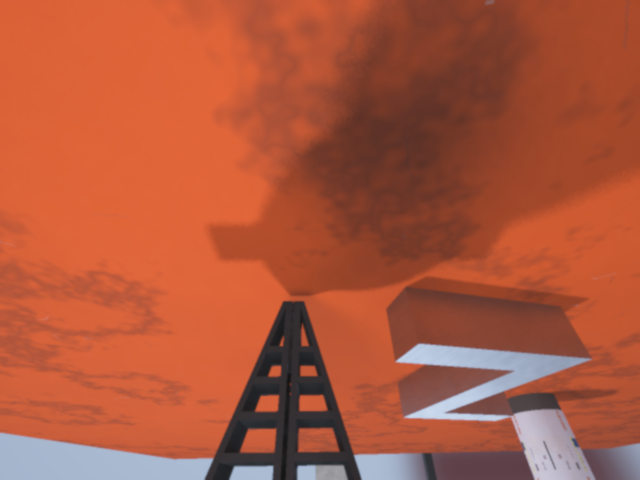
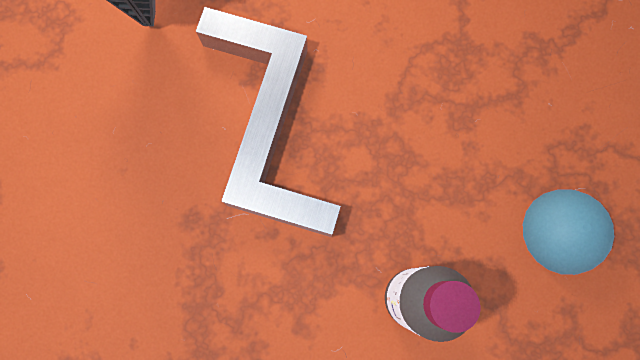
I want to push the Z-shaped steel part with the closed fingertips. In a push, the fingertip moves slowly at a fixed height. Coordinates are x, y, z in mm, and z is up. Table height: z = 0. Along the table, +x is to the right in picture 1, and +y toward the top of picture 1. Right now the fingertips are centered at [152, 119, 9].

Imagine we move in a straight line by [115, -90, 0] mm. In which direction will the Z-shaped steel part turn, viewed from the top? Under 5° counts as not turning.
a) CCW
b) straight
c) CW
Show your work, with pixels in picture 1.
The push goes from [294, 308] to [468, 368].
In picture 1, it goes mostly right.
The center of mass is at [464, 374]. Projected to the push's height, it's at [462, 367].
The push's line passes through the center of mass.
Pushing right, through the center of mass, slides it with almost no turn.
Answer: b
